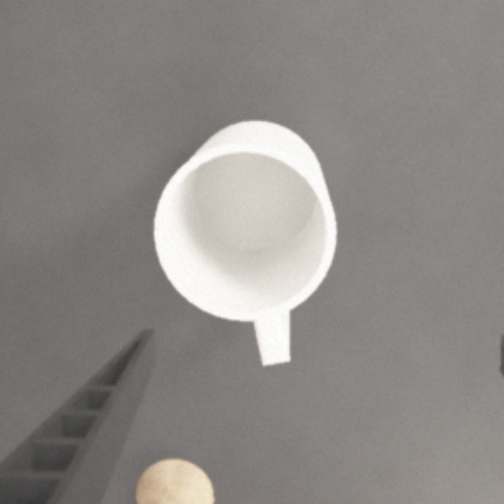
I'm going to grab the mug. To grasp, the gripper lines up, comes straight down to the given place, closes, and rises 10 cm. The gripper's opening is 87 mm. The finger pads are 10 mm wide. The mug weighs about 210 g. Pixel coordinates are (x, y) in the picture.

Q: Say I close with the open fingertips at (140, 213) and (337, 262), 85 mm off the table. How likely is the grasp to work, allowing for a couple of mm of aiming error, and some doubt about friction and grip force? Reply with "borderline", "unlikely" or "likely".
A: likely
